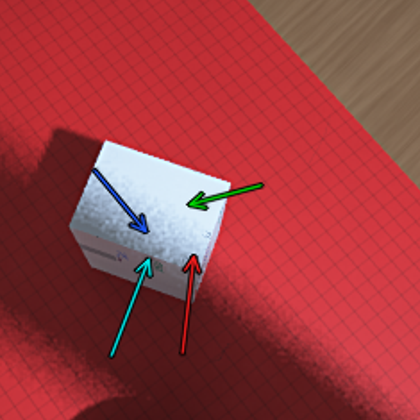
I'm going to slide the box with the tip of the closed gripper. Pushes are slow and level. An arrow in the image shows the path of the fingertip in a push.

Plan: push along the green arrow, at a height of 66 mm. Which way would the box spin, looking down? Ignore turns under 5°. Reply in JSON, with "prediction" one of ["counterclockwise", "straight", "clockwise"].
{"prediction": "straight"}
